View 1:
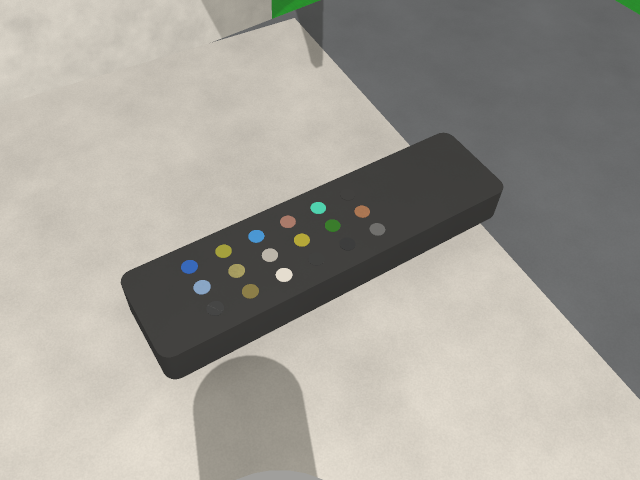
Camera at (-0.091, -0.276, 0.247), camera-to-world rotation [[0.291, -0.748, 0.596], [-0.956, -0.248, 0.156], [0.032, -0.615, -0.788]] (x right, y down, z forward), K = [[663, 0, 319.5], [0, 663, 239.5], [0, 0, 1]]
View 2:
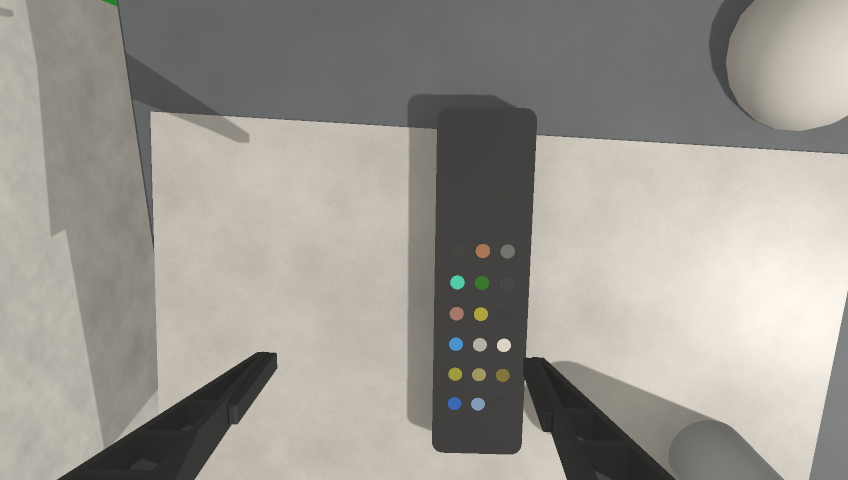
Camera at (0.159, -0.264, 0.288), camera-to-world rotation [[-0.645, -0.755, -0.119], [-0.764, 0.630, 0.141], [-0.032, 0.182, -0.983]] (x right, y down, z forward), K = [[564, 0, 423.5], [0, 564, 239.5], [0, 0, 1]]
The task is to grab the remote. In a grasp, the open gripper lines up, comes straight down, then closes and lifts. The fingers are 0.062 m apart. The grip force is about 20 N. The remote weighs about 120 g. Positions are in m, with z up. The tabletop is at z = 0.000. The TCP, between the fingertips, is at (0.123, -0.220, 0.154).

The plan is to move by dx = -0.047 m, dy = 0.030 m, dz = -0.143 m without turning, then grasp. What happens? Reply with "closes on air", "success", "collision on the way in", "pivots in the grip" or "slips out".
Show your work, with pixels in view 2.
Open fingertips: (376, 353) and (495, 355)
Their height above the table: 0.011 m
Way in: a finger hits the remote at (497, 358).
Answer: collision on the way in

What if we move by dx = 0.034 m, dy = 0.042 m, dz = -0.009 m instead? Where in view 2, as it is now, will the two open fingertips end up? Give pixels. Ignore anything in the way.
(89, 349) and (315, 353)

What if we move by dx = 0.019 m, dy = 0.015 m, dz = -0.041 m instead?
(241, 297) and (431, 300)

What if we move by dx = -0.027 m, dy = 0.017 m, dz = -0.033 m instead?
(325, 413) and (519, 418)

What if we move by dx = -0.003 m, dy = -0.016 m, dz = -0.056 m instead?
(361, 276) and (540, 279)

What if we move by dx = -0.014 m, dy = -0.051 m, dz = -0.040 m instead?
(462, 246) and (662, 249)

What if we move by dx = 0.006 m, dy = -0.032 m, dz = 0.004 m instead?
(353, 268) and (616, 272)

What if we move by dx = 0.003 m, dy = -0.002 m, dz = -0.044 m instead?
(314, 297) and (503, 300)

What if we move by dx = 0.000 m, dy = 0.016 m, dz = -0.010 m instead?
(245, 381) and (471, 386)
